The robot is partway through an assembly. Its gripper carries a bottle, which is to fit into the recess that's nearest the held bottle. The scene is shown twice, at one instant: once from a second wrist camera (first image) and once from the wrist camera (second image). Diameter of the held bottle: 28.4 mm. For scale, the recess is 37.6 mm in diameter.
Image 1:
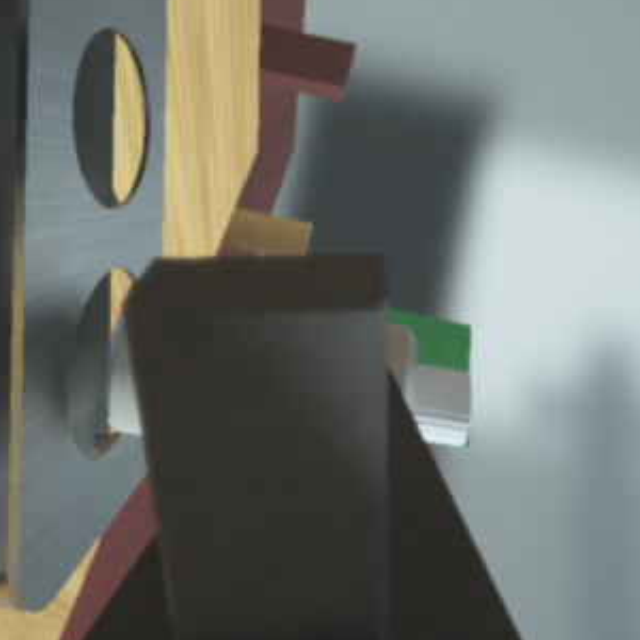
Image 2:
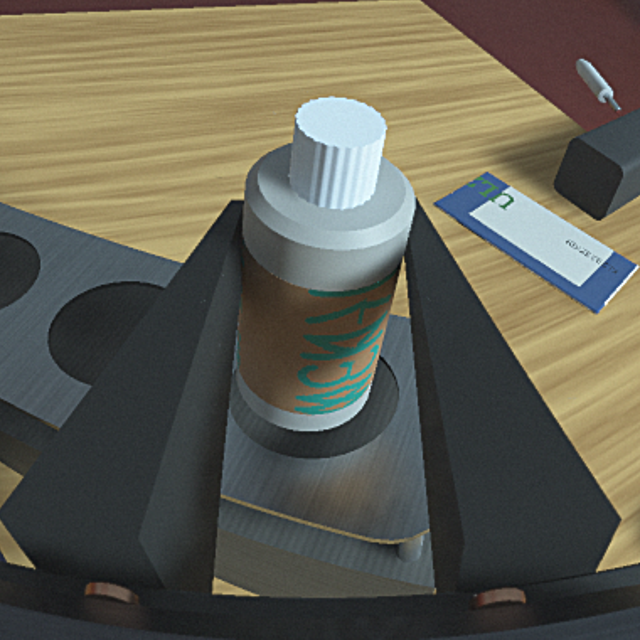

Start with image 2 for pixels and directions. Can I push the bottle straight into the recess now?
Not yet. Swing the bottle's rear end 6.9 degrees left and 4.7 degrees to the far side, pivoting on its leading end. Then slide it straight in.
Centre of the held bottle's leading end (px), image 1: [133, 355]
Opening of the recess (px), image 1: [112, 358]
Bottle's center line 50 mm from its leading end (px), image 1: [374, 393]
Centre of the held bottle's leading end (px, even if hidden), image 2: [303, 381]
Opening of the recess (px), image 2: [313, 390]
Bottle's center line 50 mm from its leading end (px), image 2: [327, 212]
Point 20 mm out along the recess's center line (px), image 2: [309, 330]
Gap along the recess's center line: 5.2 mm
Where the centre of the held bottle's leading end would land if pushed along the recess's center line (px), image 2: [304, 396]
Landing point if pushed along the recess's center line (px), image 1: [108, 354]
